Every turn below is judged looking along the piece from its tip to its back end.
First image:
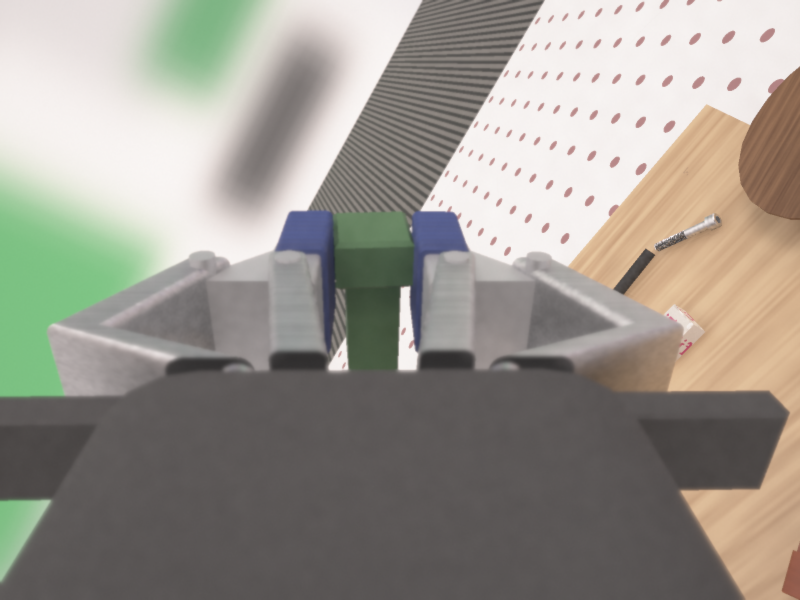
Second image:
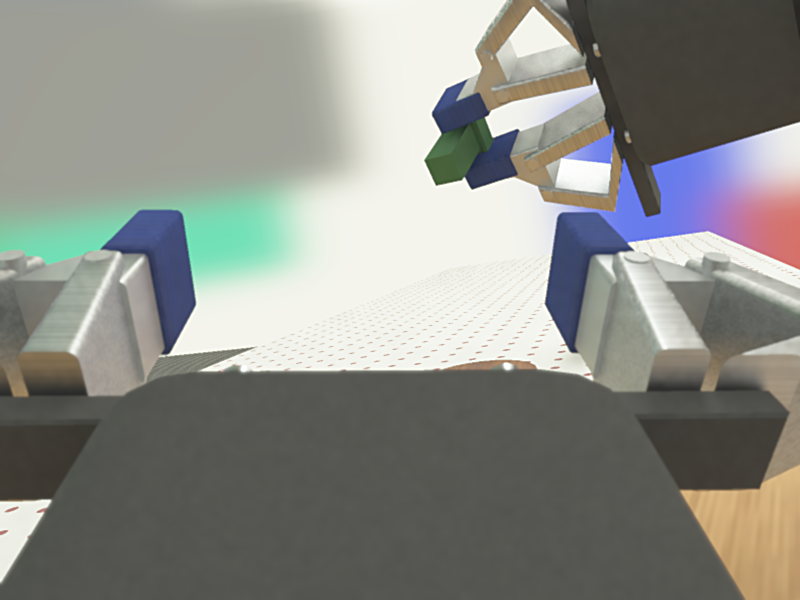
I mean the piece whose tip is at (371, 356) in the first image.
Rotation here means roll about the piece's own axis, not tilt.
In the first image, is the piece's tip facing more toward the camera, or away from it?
Away
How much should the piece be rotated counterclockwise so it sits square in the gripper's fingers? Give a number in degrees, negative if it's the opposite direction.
5
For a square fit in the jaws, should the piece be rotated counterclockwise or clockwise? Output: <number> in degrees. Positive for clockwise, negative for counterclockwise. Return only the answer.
-5
